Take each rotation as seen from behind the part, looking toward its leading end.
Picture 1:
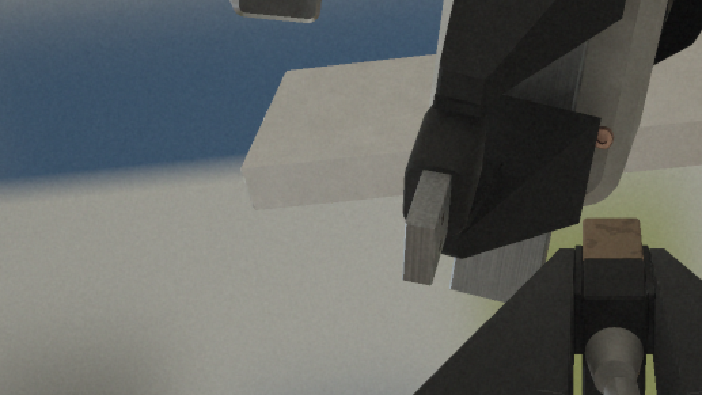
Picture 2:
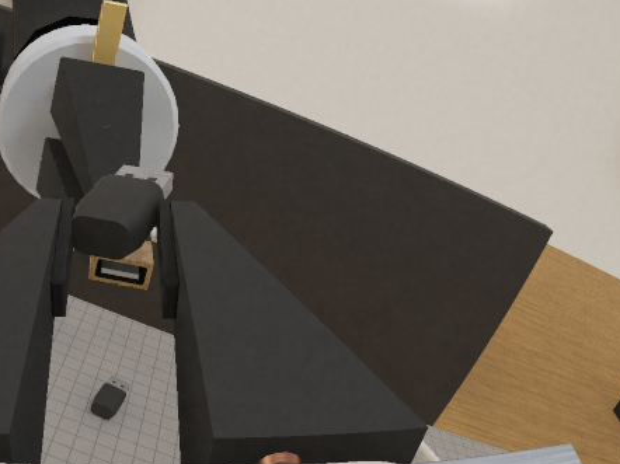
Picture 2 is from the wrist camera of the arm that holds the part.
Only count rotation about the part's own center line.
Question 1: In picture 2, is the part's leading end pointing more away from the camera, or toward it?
Away
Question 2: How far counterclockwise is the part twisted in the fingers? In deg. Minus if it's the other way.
-1
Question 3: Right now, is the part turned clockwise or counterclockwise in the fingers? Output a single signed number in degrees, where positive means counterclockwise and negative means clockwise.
-1
